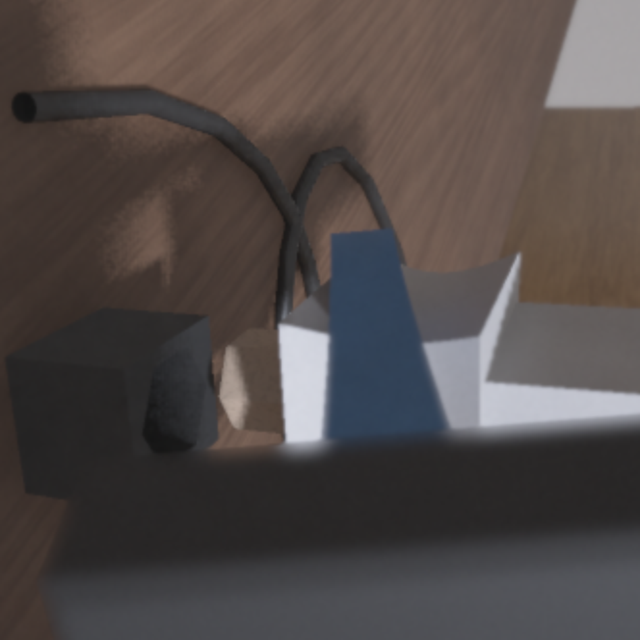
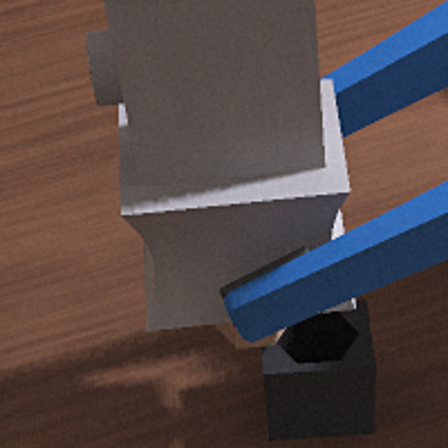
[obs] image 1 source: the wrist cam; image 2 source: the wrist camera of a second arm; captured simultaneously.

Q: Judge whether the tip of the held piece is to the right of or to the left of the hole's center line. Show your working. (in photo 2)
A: Leading end at (254, 325), hole at (316, 336)
Gap along the axis ≈ 3.9 mm
Pushed straight in, it lands at (255, 340)
Its miss has a component of 60.8 px left
Scale that way ≈ 4.76 px/mm
Offset = 60.8 / 4.76 = 12.8 mm
=> left
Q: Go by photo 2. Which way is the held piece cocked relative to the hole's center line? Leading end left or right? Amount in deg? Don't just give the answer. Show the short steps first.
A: Leading end at (254, 325)
50 mm back along its center line: (223, 95)
If it were straight, that would be at (234, 94)
The difference has a component of 11.0 px left
At about 5.75 px/mm, that's 11.0 / 5.75 = 1.9 mm
Its tail end leans asin(1.9 / 50) = 2° that way, so its leading end points right
=> right, 2°
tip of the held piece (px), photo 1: (239, 377)
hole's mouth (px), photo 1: (176, 407)
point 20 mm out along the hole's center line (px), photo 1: (304, 422)
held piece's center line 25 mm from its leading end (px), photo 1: (394, 391)
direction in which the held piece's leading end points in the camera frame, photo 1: [-0.96, -0.05, 0.29]
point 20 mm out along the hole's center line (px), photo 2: (313, 255)
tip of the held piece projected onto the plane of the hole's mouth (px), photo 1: (217, 375)
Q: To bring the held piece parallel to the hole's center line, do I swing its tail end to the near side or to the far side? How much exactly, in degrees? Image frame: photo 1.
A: near side, 2°
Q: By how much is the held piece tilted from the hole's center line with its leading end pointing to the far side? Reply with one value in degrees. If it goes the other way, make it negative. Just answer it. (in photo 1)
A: -2
